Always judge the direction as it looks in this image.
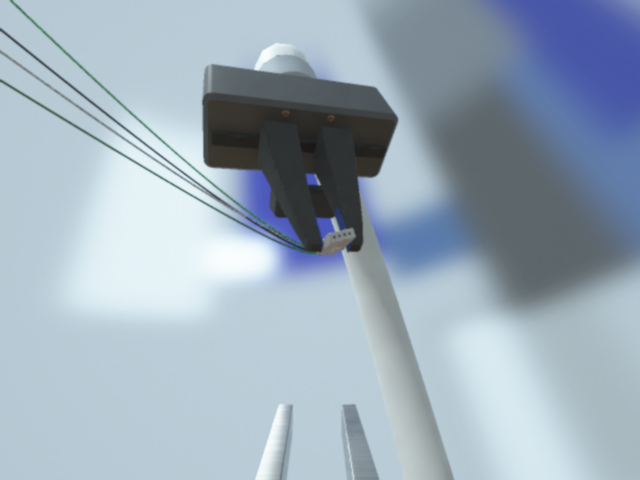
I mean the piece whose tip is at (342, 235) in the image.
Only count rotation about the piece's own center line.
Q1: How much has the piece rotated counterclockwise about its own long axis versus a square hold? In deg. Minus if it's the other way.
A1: +13

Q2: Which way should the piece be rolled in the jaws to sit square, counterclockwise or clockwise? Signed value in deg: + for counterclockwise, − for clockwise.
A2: -13
